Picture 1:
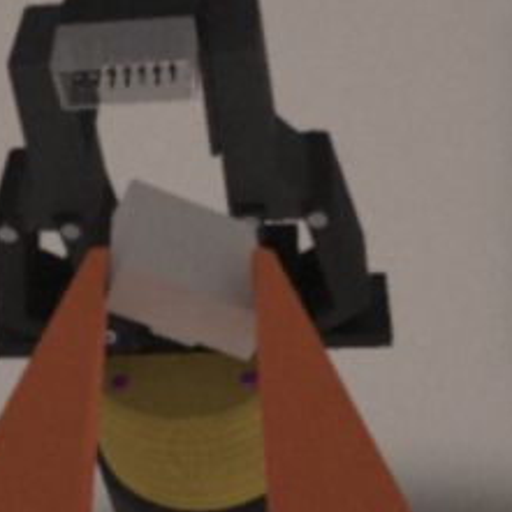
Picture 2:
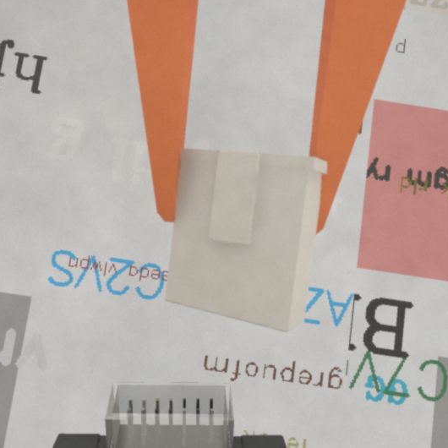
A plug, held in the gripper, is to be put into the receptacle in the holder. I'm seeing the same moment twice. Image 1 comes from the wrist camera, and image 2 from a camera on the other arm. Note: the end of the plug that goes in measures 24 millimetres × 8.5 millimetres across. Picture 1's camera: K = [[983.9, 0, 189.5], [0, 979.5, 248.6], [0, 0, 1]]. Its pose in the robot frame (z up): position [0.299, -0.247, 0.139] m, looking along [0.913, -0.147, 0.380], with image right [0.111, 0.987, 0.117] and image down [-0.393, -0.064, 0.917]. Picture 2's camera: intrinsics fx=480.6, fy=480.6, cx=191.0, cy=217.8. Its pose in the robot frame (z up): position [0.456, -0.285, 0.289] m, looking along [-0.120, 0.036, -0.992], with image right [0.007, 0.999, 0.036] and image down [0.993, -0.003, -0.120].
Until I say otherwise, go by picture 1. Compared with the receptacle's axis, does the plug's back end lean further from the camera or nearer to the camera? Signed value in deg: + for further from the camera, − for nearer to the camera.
-18.8
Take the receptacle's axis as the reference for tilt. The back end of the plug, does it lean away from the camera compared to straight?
No
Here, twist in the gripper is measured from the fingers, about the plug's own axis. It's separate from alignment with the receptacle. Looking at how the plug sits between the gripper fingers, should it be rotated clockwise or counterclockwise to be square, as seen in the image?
Counterclockwise
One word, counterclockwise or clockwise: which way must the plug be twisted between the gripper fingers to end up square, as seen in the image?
counterclockwise
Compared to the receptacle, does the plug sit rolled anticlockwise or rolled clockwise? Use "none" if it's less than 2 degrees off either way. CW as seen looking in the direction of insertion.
clockwise
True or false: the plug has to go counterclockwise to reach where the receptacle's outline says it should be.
True.
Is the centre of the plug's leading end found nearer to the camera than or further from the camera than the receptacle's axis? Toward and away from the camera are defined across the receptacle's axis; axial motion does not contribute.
further
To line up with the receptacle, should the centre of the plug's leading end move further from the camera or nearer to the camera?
nearer
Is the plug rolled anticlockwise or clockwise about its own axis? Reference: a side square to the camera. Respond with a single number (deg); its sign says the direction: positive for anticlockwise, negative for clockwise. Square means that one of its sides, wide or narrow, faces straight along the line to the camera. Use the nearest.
-27.4
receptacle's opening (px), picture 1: (124, 85)
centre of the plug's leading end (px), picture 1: (183, 220)
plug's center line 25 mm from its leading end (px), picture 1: (187, 301)
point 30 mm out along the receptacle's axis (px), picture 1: (110, 202)
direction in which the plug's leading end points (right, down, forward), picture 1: [-0.03, -0.54, 0.84]
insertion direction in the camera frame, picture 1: [0.04, -0.78, 0.63]
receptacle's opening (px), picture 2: (170, 398)
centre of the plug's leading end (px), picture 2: (232, 312)
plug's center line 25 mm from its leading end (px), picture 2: (249, 174)
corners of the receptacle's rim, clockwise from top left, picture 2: (117, 384), (224, 385), (227, 414), (111, 413)
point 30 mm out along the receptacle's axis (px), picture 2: (169, 276)
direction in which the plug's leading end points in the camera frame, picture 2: [-0.12, 0.99, 0.06]
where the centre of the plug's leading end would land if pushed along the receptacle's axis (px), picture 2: (226, 429)
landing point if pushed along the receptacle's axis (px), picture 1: (190, 114)
